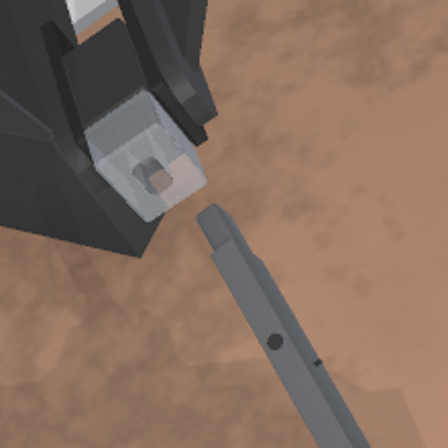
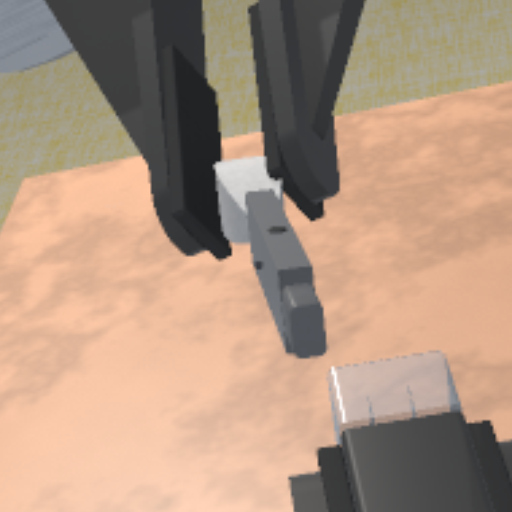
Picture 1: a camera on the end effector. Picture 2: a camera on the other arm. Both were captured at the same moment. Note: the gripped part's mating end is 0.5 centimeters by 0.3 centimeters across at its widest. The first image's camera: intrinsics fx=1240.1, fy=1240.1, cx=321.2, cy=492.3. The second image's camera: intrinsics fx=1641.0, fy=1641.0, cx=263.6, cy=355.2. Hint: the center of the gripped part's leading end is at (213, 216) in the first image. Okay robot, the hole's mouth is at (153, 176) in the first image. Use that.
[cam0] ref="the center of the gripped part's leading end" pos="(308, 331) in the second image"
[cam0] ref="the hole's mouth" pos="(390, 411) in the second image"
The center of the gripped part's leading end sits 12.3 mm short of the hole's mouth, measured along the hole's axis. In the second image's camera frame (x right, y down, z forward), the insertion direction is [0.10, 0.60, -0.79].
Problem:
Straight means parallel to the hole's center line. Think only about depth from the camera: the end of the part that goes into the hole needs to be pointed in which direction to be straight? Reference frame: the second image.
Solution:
Away from the camera

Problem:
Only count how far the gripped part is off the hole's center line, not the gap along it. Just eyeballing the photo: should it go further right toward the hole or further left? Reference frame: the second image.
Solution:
It should go further right.

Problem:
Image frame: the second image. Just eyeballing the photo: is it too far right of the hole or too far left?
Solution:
It's too far left.

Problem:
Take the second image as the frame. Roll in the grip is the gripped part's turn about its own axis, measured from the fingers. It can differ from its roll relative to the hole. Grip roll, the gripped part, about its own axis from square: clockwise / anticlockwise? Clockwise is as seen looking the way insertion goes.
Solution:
anticlockwise

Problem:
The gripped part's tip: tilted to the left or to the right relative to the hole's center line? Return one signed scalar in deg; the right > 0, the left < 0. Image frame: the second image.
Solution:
4

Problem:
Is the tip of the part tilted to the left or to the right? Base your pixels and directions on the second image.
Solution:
The tip is tilted to the right.

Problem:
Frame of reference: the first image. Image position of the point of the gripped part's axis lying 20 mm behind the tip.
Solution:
(292, 355)

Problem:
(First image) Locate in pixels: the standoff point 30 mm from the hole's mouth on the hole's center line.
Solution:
(213, 347)

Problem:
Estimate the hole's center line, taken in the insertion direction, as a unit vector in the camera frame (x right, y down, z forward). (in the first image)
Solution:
[-0.29, -0.76, 0.58]

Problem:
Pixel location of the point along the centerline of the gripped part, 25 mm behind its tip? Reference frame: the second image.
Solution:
(275, 255)

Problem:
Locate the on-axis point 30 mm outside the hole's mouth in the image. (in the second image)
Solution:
(339, 213)

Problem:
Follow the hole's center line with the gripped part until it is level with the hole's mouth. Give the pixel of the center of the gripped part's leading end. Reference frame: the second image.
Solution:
(327, 421)

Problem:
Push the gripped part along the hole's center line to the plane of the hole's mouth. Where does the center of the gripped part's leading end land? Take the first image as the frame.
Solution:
(188, 152)

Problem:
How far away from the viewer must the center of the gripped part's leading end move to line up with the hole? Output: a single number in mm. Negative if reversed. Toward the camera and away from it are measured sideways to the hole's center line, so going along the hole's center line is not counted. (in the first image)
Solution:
1.6

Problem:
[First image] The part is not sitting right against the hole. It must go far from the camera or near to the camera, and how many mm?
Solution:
Far from the camera, by 1.6 mm.

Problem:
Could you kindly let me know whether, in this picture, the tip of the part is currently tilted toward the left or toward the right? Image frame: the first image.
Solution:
The tip is tilted toward the left.

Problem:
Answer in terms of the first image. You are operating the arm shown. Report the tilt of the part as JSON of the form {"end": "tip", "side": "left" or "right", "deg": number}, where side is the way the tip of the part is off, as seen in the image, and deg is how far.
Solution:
{"end": "tip", "side": "left", "deg": 8}
